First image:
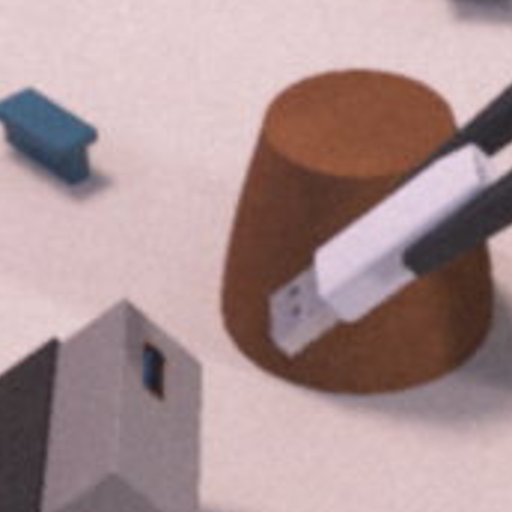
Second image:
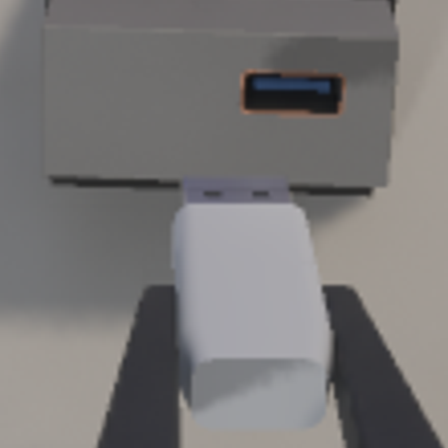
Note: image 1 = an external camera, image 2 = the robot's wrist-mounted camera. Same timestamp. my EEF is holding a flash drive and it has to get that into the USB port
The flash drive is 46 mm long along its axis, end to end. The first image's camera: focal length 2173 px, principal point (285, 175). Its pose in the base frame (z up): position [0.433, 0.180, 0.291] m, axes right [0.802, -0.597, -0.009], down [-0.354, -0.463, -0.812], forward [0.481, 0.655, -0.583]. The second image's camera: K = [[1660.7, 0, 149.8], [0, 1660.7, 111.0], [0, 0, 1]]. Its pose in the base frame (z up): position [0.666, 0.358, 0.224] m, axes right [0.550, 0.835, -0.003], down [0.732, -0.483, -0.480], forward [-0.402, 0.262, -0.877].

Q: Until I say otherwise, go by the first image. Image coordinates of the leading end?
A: (279, 327)

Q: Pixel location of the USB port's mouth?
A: (153, 370)

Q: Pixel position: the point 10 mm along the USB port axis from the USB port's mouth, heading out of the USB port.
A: (195, 341)

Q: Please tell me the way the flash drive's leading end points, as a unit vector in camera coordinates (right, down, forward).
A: [-0.74, 0.57, 0.35]

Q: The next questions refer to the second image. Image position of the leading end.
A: (234, 193)

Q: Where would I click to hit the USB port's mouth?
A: (292, 93)

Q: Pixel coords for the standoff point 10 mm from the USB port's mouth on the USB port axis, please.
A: (296, 121)

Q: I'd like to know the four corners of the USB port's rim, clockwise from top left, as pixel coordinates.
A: (244, 72), (342, 76), (340, 113), (242, 110)

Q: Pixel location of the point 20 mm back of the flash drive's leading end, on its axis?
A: (243, 269)

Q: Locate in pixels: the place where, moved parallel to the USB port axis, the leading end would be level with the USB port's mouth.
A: (231, 108)

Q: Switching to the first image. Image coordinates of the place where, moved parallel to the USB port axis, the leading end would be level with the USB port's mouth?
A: (161, 406)

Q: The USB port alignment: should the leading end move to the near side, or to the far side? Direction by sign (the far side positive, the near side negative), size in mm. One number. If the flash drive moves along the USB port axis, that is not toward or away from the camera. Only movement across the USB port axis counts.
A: 5.4

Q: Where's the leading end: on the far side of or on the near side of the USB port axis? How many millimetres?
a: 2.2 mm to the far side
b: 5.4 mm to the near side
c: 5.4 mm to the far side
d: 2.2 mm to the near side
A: b

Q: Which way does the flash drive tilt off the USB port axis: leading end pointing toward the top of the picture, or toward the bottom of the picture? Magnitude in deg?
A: 2.1° down

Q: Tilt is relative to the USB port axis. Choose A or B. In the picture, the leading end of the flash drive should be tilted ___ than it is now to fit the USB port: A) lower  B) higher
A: B

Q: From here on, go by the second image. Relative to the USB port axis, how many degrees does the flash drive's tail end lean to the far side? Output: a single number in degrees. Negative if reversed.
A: -1.0

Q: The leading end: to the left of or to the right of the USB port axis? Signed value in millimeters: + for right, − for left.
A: -8.0

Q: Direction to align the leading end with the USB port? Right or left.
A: Right
